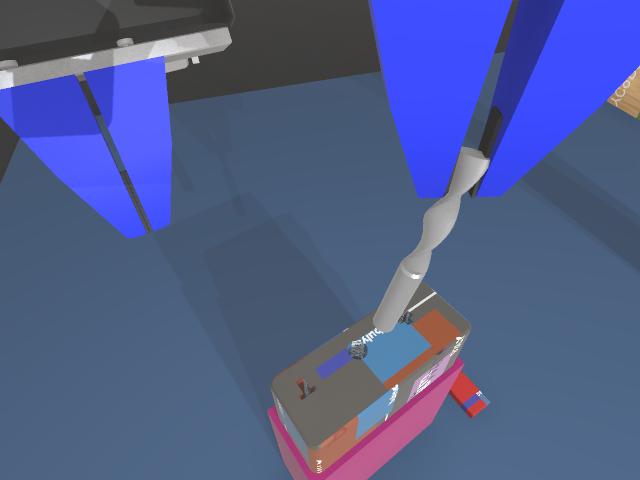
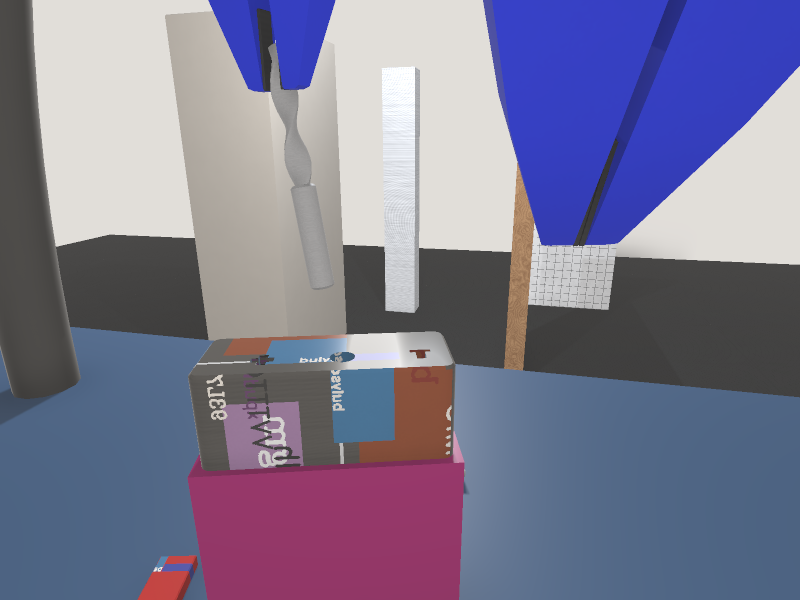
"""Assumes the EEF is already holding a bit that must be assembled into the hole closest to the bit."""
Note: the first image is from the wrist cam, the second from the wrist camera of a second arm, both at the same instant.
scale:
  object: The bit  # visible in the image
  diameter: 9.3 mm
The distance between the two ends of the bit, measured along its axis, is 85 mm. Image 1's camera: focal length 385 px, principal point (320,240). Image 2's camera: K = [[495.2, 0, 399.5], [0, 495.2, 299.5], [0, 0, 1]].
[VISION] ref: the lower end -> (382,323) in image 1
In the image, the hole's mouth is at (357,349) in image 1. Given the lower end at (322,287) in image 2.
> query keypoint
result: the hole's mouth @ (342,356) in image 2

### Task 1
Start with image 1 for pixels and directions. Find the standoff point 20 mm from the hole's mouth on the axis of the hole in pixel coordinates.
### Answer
(360,327)

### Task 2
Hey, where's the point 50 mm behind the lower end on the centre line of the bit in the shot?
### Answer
(426,244)

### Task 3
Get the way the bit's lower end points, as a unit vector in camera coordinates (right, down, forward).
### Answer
[-0.16, 0.67, 0.72]

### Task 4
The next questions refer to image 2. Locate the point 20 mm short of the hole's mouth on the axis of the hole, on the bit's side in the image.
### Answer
(340,307)

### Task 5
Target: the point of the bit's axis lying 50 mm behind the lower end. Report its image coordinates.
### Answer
(296,152)

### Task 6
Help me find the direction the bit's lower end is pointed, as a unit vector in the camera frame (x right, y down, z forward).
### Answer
[0.16, 0.96, 0.21]

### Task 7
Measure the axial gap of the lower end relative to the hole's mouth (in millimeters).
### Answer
26 mm

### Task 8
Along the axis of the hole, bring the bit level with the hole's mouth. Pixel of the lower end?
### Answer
(326,350)

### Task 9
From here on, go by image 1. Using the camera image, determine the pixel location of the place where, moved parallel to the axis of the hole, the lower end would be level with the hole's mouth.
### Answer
(377,353)

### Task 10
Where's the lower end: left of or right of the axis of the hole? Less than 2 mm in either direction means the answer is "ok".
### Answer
Right

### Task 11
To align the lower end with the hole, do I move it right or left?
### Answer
Left

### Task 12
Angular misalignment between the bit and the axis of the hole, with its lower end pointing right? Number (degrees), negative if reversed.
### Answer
-10.2
